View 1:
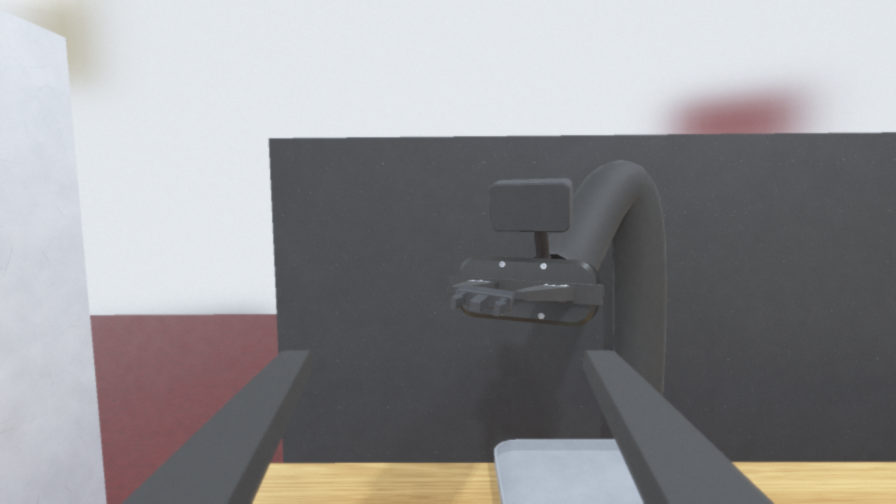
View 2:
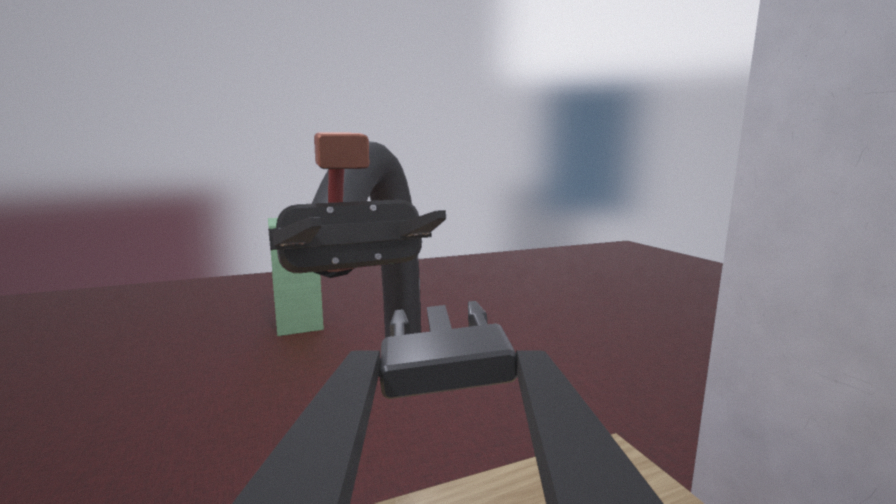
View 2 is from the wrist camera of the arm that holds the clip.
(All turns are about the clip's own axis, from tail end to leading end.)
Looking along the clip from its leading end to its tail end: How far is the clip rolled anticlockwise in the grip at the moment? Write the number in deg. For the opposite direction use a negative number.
-5
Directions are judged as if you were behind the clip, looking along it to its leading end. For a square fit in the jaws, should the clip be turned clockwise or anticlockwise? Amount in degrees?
Clockwise, 5 degrees
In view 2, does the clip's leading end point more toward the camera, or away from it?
Away
